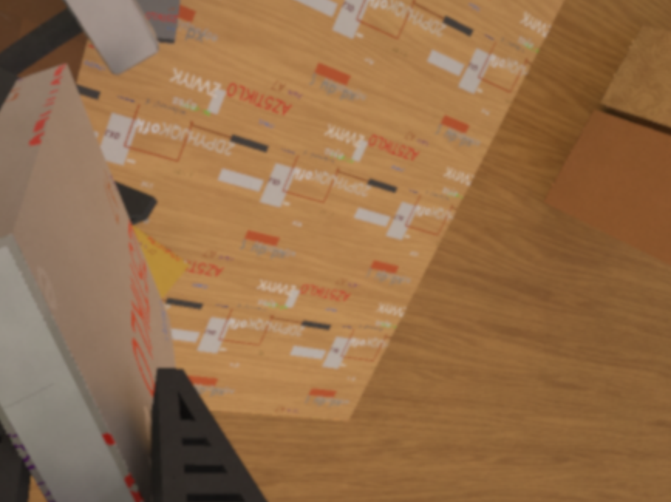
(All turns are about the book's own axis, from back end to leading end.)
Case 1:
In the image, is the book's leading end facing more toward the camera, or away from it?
Away

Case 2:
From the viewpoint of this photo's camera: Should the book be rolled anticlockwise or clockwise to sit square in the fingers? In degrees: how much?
Clockwise, 24°
